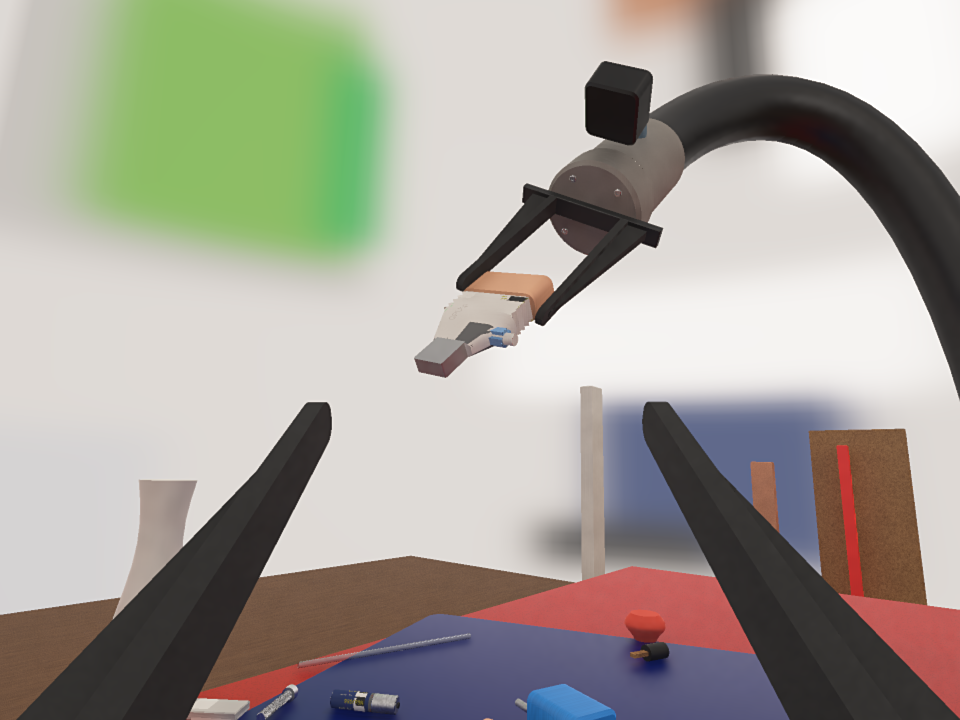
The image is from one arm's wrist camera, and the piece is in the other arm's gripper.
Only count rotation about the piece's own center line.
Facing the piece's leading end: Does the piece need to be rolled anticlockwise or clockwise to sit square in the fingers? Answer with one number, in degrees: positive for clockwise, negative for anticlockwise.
19
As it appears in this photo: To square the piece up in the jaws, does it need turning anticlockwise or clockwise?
clockwise
